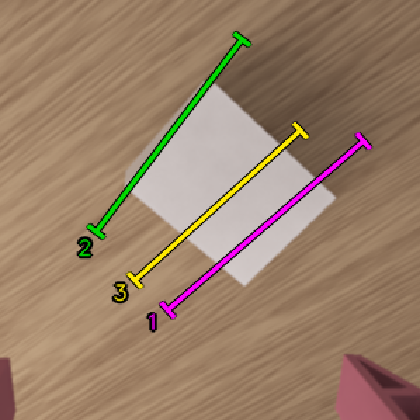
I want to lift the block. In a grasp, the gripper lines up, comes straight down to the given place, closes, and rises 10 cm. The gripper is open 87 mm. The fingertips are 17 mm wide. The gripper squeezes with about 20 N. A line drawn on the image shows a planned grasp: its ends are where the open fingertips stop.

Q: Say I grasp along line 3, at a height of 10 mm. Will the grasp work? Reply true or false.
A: true
